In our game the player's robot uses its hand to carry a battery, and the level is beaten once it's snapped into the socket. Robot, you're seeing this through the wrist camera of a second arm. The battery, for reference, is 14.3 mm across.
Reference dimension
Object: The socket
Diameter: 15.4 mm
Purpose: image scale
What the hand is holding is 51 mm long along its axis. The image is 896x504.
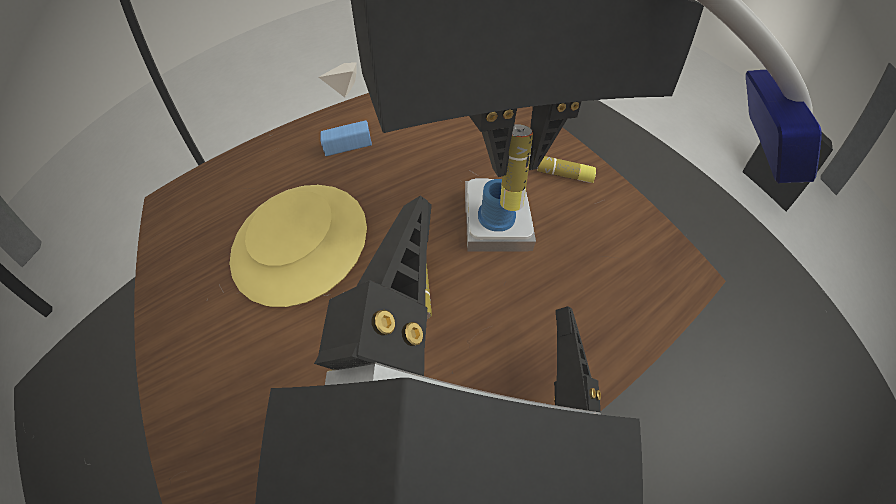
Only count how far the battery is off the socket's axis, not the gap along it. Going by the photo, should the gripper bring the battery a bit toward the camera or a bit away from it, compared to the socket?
A bit away from the camera, 12 mm.
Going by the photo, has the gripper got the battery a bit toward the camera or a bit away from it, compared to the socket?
A bit toward the camera, 12 mm.
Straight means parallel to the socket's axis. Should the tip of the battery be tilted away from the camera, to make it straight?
Yes
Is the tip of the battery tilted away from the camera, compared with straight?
No
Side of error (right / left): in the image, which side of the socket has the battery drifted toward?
Right
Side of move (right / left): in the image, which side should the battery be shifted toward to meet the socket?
Left
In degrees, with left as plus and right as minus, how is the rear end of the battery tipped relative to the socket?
+3°
